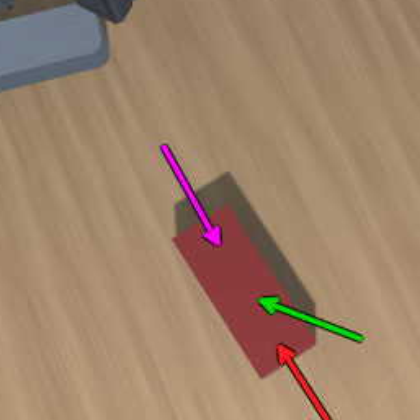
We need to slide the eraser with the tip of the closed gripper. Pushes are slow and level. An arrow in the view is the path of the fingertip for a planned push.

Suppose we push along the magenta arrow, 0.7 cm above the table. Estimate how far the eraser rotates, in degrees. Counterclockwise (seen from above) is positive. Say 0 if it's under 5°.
0

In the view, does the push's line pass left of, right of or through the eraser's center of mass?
Through it

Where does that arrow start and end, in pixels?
From (164, 147) to (217, 242)
